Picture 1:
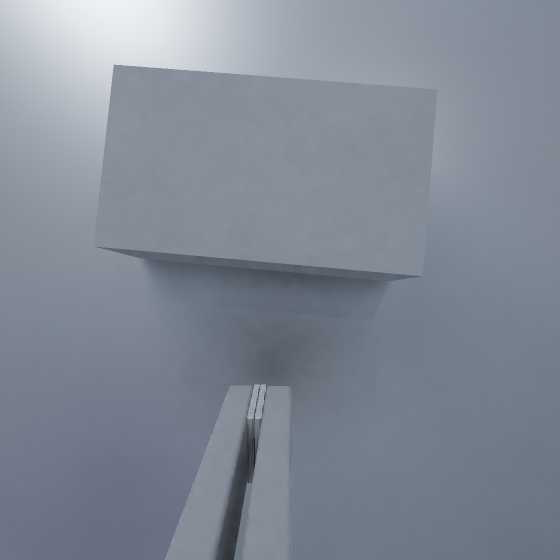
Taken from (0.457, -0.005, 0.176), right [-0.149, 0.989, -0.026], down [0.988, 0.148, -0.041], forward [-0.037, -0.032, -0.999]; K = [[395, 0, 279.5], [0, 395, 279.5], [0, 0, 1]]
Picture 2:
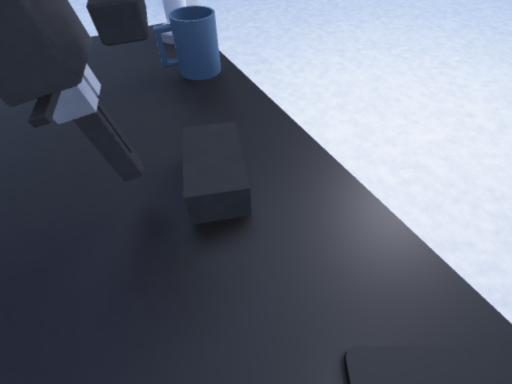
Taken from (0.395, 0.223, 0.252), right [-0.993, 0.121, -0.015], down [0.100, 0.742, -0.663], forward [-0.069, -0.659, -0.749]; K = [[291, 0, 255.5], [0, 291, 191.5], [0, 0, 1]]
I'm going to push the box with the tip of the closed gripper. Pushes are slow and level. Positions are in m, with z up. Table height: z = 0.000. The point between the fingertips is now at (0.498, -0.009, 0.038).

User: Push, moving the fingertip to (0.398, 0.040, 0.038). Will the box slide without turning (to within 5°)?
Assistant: No

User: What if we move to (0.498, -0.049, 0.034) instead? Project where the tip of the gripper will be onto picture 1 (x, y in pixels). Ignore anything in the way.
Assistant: (152, 391)

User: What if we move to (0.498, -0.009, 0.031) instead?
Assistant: (262, 406)

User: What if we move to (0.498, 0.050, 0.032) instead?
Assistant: (426, 434)
